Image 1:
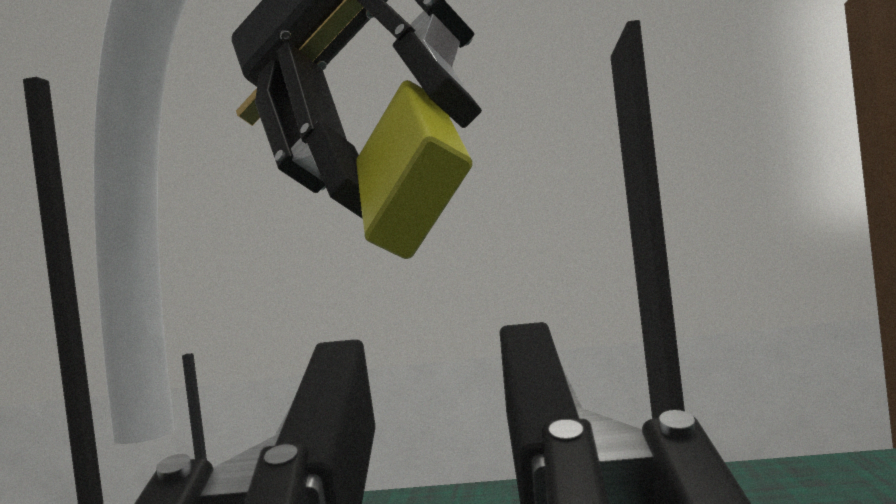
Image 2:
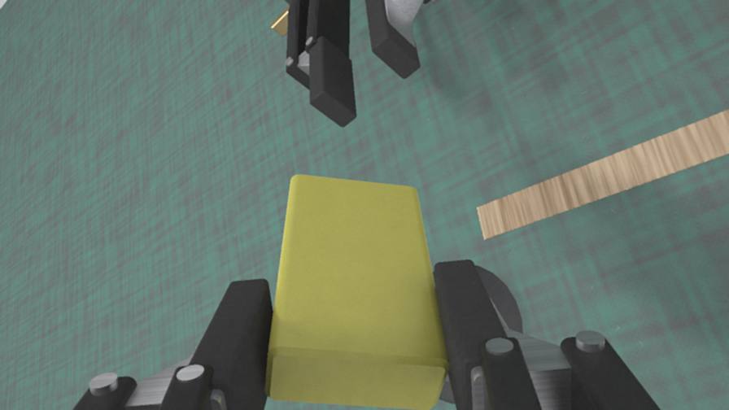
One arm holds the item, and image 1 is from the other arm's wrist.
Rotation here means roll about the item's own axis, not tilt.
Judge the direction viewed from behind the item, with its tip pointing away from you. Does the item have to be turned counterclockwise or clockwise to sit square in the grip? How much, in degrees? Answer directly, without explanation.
14° counterclockwise
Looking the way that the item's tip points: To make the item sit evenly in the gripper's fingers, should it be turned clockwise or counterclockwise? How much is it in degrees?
14° counterclockwise
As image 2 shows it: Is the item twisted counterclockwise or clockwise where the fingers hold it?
clockwise
